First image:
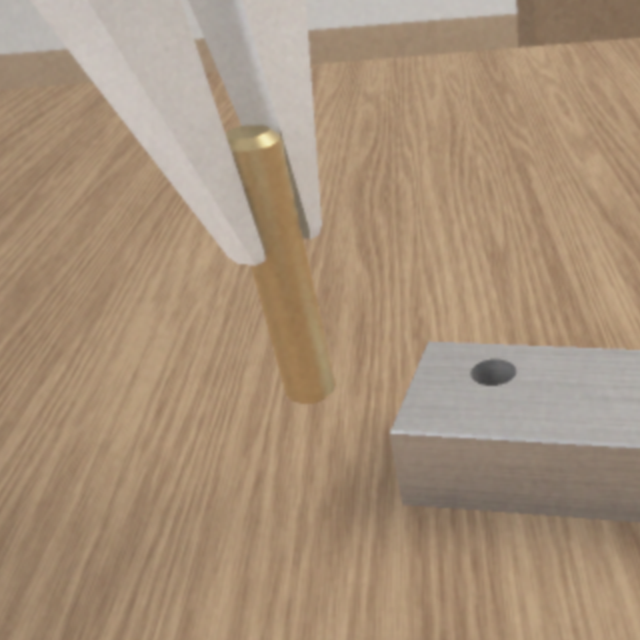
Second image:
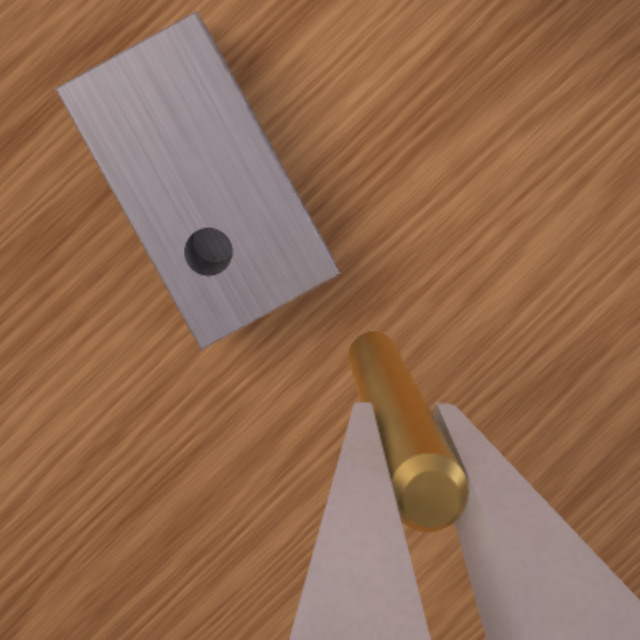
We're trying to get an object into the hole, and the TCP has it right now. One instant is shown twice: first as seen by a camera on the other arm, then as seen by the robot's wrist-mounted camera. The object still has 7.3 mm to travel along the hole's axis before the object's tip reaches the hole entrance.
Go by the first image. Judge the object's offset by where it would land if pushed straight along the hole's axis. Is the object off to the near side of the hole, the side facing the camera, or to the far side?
near
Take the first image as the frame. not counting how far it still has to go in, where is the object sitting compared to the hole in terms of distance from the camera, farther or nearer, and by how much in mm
nearer, 8 mm
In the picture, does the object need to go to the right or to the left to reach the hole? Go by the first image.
It needs to go to the right.
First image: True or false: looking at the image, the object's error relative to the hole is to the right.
False
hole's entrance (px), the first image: (493, 372)
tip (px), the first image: (312, 393)
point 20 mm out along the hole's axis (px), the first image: (487, 294)
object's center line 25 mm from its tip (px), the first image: (285, 287)
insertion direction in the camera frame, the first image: [0.05, 0.80, 0.59]
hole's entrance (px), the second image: (208, 251)
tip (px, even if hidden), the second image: (372, 353)
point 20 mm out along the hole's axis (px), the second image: (197, 271)
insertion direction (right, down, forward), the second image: [-0.02, -0.02, 1.00]
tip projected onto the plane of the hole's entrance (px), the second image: (367, 342)
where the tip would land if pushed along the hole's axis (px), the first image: (318, 421)
